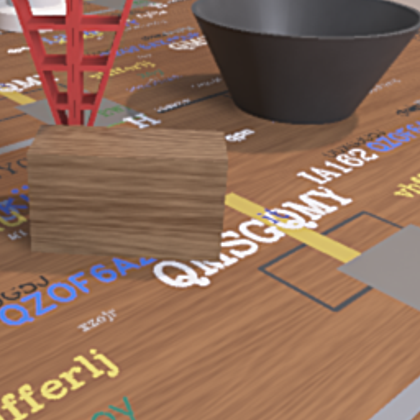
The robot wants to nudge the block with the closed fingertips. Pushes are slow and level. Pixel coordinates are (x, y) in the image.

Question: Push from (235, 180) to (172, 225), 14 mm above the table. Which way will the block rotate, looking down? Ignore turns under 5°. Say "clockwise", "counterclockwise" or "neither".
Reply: clockwise
